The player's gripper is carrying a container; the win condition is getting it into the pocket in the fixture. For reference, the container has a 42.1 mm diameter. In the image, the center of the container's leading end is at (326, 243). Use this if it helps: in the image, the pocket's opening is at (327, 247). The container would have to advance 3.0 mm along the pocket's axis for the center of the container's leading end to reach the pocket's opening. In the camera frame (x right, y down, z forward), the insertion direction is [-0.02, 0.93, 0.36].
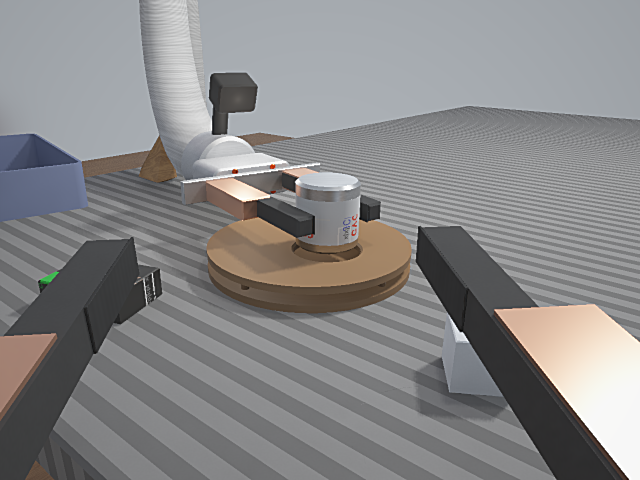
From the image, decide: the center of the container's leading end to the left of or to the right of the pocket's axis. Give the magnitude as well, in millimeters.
0 mm
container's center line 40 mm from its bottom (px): (328, 185)
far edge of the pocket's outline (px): (327, 236)
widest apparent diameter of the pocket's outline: 67 px
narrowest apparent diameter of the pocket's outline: 25 px
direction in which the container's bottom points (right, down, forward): [-0.02, 0.93, 0.36]
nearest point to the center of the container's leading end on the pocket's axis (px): (327, 243)
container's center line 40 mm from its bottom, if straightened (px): (327, 185)
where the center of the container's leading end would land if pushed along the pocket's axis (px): (326, 247)
